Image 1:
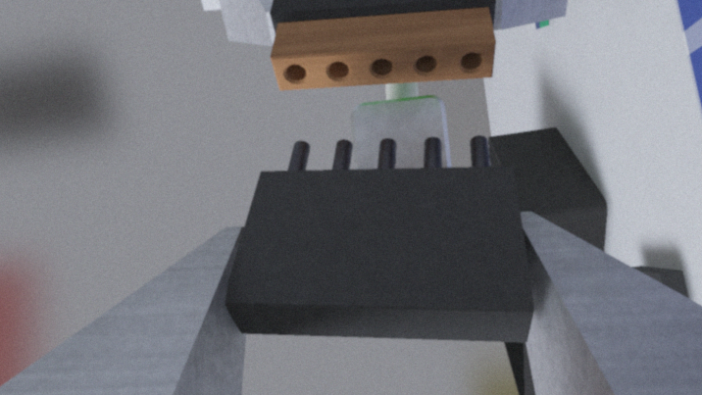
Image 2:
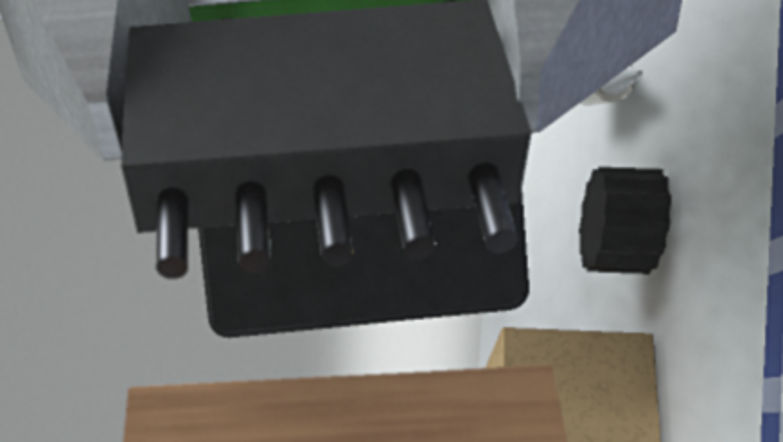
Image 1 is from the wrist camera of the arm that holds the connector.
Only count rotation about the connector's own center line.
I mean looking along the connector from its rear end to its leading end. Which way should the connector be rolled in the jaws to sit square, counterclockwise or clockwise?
clockwise
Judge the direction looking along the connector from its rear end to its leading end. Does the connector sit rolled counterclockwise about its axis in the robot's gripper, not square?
yes
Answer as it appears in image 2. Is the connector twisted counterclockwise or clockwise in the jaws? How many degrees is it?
clockwise, 4°
